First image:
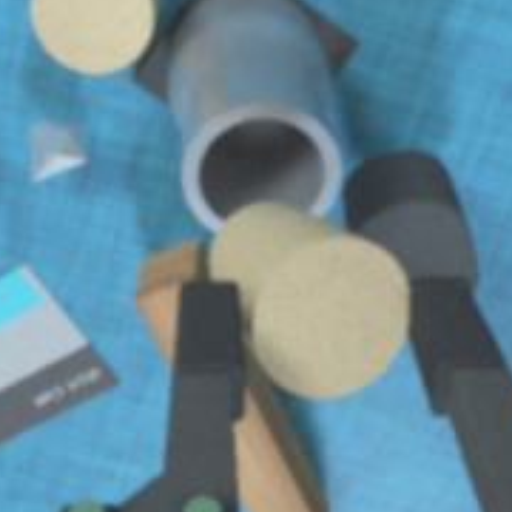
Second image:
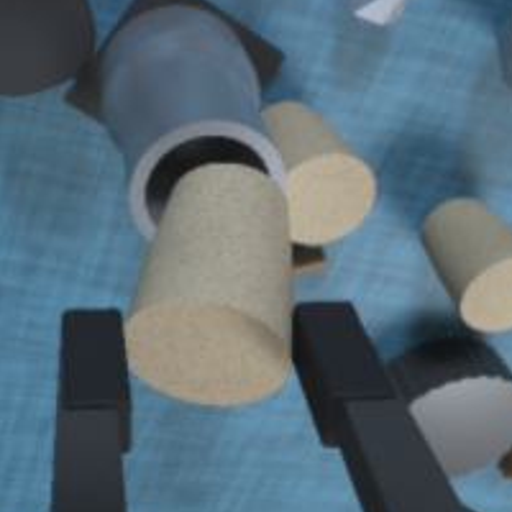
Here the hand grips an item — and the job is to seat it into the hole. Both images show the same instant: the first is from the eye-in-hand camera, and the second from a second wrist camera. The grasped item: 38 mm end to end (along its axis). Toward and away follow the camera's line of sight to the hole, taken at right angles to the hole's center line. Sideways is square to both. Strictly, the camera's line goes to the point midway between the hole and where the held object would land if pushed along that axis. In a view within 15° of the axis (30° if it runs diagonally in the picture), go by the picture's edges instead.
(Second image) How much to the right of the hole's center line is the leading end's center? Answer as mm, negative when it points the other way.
3.3
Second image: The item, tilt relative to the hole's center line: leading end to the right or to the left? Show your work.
Leading end at (228, 208)
30 mm back along its center line: (209, 321)
If it were straight, that would be at (257, 293)
The difference has a component of 54.8 px to the left
At about 5.65 px/mm, that's 54.8 / 5.65 = 9.7 mm
Its tail end leans asin(9.7 / 30) = 19° that way, so its leading end points to the right
Final answer: Right
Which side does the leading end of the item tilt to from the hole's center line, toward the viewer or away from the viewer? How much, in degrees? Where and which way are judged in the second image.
Toward, 9 degrees
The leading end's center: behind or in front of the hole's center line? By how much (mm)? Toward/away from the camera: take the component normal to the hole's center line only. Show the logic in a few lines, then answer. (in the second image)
The second image: leading end at (228, 208), hole at (207, 193)
The first image: leading end at (264, 257), hole at (261, 176)
Let g be the gap along the axis, d the offset away from the second image's camera, and s the offset to the right in the second image
s ≈ 3.3 mm
In the second image it looks 4.2 mm out along the axis: 0.51 g + 0.86 d - 0.01 s = 4.2
In the first image it looks 17.0 mm out along the axis: 0.47 g - 0.87 d + 0.16 s = 17.0
Solving: g = 21.1 mm, d = -7.6 mm
Final answer: In front, 7.6 mm
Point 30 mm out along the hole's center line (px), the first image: (271, 246)
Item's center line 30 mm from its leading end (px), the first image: (317, 304)
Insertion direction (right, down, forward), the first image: [-0.03, -0.50, 0.86]
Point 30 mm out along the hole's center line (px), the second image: (229, 265)
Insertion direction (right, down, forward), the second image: [-0.02, -0.54, 0.84]
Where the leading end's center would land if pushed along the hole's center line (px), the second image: (213, 161)
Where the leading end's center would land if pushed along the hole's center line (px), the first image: (258, 207)
